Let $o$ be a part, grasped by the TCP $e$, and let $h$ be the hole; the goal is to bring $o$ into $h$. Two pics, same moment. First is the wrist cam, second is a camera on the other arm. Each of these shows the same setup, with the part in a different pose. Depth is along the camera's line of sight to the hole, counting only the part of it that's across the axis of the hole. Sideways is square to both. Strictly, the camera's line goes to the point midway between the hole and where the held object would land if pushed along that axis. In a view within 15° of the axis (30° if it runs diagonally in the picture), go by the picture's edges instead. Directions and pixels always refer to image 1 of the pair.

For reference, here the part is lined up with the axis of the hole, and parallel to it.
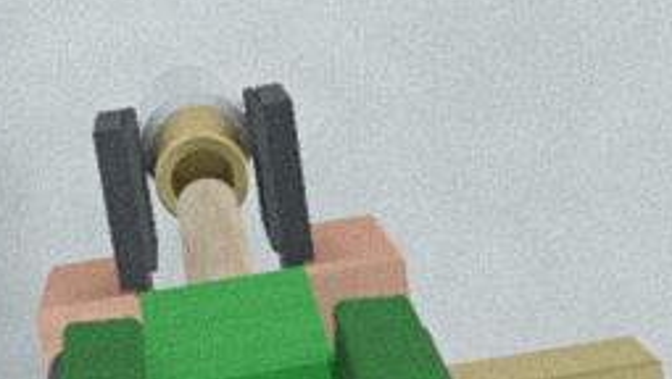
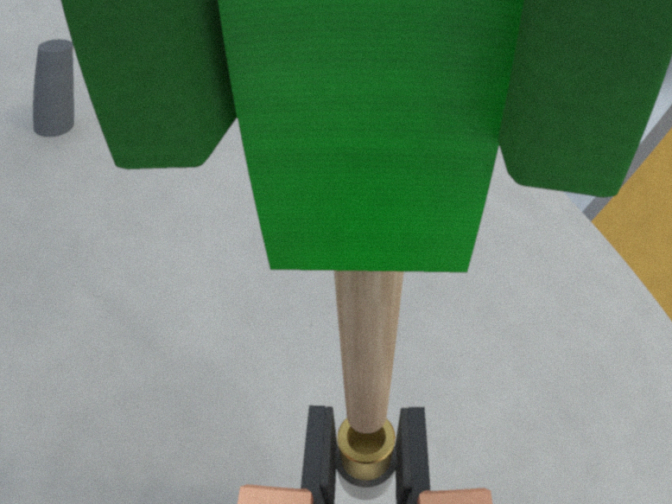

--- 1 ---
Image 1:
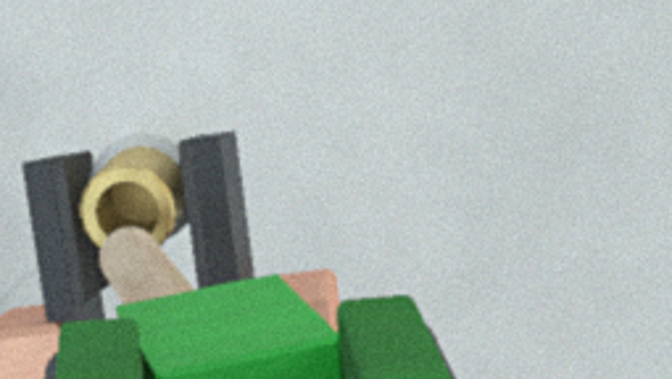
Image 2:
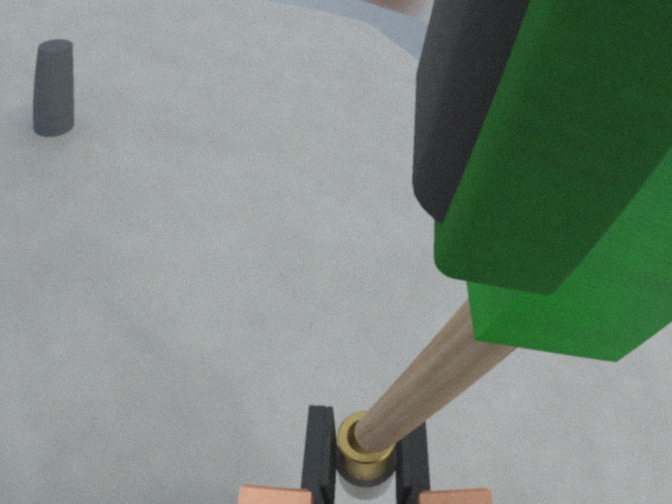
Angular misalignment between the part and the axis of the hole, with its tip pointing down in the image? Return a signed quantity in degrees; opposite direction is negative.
0
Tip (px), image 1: (129, 257)
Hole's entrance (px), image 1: (127, 212)
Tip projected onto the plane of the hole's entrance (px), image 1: (142, 237)

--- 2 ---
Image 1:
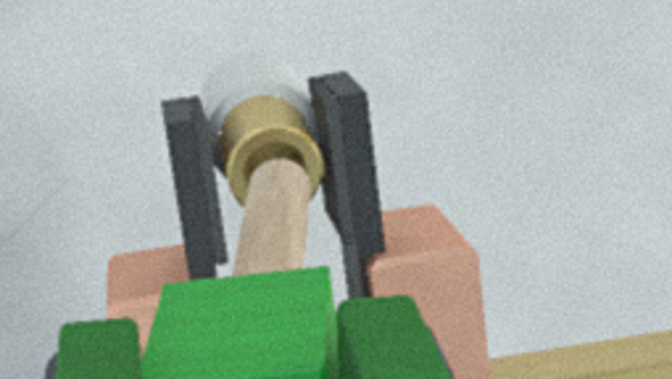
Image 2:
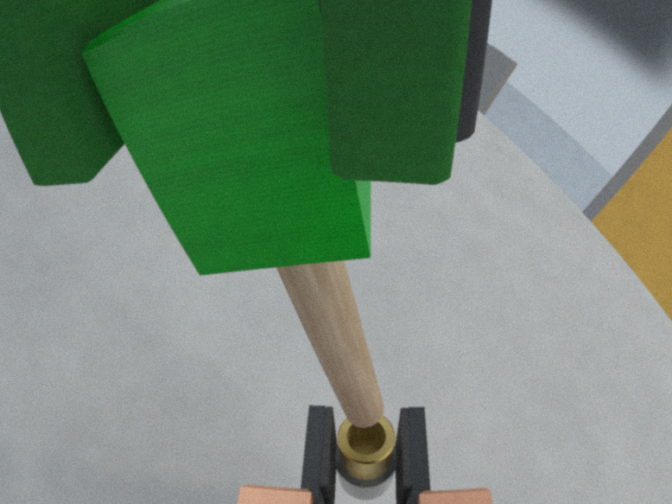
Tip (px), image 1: (279, 188)
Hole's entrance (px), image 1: (275, 172)
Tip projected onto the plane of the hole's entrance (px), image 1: (270, 161)

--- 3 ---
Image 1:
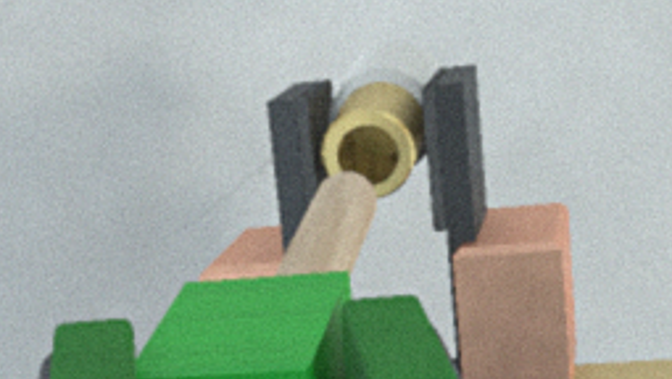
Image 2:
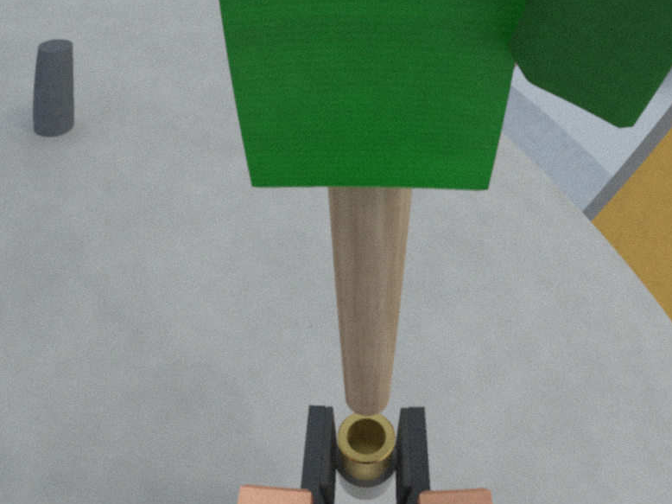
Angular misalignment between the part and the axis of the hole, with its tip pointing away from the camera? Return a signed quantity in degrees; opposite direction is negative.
0
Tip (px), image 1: (346, 201)
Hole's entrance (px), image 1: (367, 155)
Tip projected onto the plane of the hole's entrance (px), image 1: (368, 154)

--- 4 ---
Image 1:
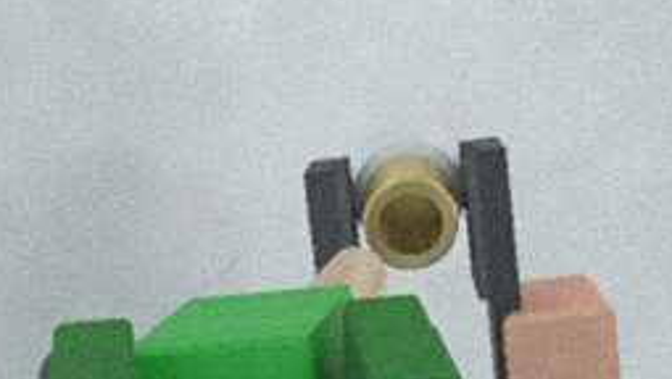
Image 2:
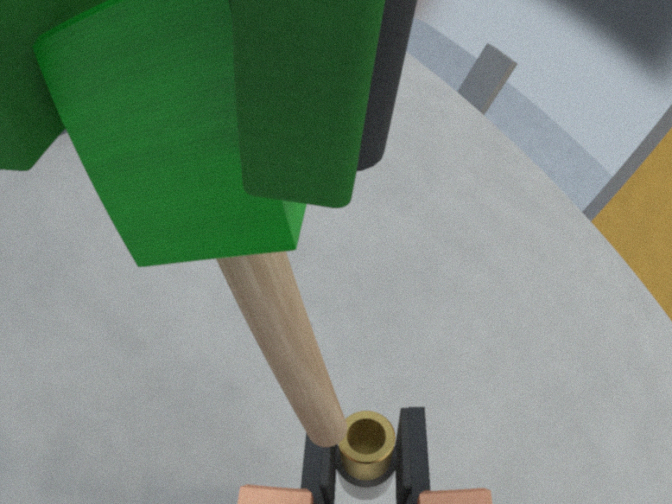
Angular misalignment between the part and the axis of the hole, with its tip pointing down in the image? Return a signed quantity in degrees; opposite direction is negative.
4
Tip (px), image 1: (357, 276)
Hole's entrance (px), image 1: (410, 224)
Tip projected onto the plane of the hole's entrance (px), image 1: (357, 253)
